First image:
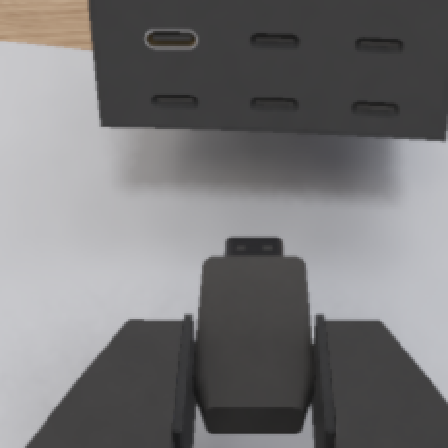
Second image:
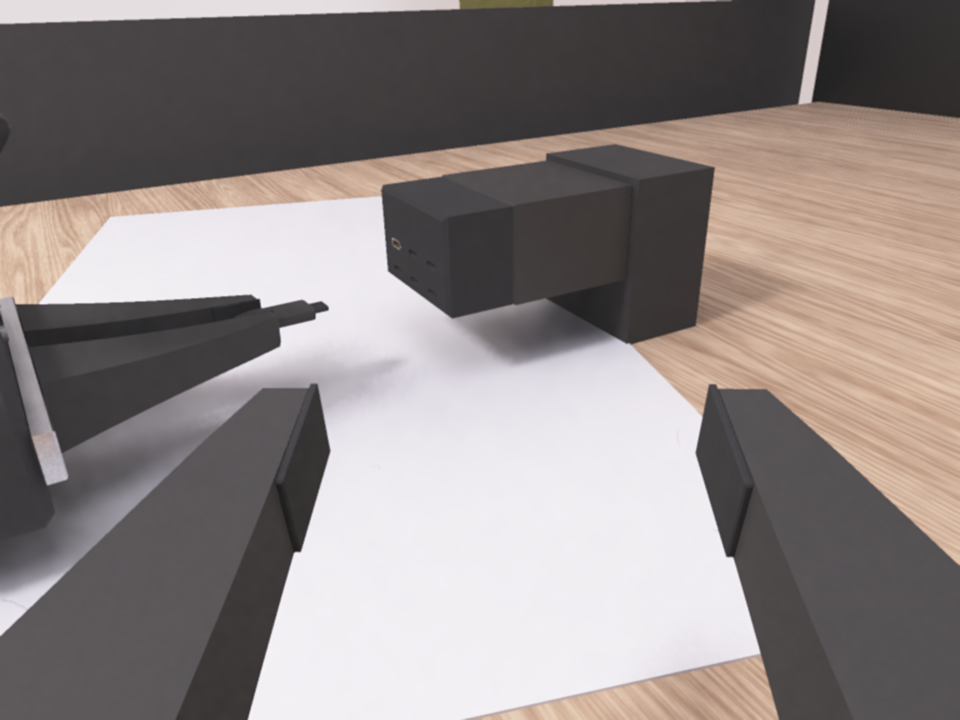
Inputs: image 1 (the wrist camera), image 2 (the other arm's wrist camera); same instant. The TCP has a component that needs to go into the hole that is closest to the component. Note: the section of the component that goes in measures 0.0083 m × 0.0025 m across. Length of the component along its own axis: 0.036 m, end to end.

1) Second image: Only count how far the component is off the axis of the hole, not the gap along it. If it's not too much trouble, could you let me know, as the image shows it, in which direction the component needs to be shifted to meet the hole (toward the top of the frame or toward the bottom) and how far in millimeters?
Toward the top of the frame, 2 mm
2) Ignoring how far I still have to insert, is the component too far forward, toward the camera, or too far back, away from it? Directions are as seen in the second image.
It's too far back.
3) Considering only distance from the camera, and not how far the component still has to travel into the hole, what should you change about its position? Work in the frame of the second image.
Move it closer to the camera
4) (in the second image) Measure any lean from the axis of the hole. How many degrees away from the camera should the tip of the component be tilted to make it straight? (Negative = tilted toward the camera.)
-5.3°
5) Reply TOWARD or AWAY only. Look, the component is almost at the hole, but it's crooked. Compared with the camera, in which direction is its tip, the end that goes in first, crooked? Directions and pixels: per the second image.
AWAY
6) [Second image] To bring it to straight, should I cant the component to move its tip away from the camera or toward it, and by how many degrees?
Tip toward the camera, 5.3°
